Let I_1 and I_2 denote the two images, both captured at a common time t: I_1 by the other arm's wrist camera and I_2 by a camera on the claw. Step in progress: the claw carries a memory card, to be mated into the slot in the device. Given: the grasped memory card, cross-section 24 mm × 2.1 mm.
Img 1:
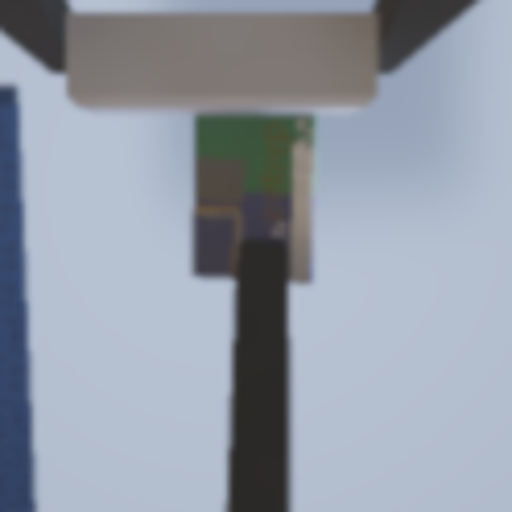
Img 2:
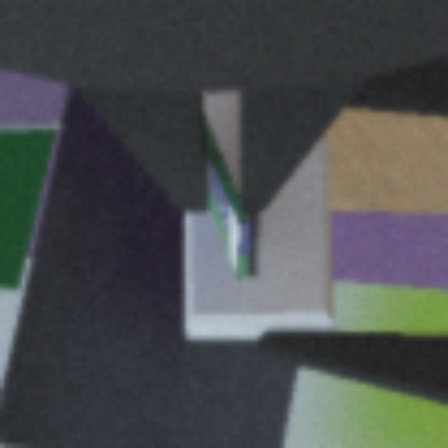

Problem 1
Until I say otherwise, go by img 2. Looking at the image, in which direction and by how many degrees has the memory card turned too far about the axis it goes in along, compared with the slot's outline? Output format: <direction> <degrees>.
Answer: counterclockwise 20
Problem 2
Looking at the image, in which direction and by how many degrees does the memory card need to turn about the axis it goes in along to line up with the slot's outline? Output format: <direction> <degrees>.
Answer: clockwise 20
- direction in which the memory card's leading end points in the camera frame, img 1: [0.02, -1.00, -0.03]
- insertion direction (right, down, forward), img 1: [0.00, -1.00, -0.03]
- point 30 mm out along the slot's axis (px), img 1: [246, 271]
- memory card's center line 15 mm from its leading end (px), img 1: [253, 192]
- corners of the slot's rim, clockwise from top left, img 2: [240, 155], [255, 155], [257, 275], [242, 275]
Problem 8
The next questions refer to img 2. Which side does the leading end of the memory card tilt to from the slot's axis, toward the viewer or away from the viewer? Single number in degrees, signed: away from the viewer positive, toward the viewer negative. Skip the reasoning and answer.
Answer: -1
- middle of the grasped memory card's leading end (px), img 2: [220, 223]
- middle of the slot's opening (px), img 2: [248, 214]
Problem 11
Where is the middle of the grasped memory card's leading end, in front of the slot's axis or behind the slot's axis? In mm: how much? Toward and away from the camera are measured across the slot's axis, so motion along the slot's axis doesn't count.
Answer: 2 mm in front
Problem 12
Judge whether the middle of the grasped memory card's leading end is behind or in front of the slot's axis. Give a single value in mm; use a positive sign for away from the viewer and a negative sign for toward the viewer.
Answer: -2
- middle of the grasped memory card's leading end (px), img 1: [255, 114]
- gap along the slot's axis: 0 mm
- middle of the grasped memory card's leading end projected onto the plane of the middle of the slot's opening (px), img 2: [220, 223]
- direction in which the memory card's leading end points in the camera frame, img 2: [0.02, 0.20, 0.98]
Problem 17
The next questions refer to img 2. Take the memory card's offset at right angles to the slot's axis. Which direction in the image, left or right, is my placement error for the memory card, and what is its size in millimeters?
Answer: Left, 6 mm
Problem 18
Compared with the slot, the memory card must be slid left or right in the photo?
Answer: Right
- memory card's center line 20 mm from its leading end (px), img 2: [219, 186]
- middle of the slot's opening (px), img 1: [246, 111]
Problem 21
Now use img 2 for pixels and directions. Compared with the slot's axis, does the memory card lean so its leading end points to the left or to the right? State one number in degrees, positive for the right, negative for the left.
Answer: 0
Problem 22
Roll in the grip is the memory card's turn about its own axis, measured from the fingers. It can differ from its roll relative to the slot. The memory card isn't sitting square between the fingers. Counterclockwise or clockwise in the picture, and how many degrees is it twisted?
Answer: Counterclockwise, 20°
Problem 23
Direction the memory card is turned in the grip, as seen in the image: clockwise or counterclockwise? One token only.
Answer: counterclockwise
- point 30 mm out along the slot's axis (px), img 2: [250, 159]
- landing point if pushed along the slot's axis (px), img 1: [255, 112]
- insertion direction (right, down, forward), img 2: [0.02, 0.18, 0.98]
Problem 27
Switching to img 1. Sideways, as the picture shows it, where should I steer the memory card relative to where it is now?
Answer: Further left
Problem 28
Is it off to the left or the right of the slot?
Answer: right
